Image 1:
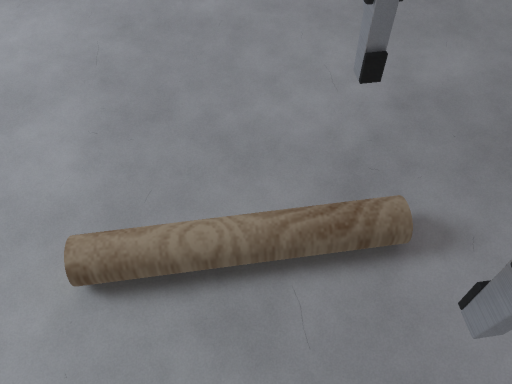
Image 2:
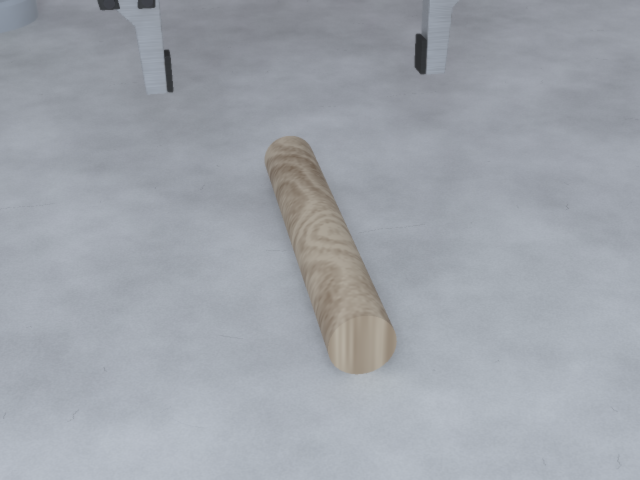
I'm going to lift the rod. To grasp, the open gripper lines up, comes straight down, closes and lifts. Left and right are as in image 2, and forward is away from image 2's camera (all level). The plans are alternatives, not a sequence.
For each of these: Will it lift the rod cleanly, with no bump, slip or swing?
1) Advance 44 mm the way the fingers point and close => Yes
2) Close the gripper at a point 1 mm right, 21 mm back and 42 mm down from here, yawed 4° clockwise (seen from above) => Yes
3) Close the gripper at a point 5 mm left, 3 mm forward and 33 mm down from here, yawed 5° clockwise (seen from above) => No
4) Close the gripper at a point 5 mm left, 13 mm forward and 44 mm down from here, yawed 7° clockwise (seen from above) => No
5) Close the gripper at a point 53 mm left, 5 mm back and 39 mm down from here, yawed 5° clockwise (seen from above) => No
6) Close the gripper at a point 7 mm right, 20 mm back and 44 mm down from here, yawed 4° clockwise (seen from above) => Yes
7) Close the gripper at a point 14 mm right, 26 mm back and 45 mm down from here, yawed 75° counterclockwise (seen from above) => No
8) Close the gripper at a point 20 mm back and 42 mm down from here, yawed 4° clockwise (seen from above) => Yes
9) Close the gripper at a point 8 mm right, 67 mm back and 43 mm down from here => Yes
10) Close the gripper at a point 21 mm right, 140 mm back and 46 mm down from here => Yes
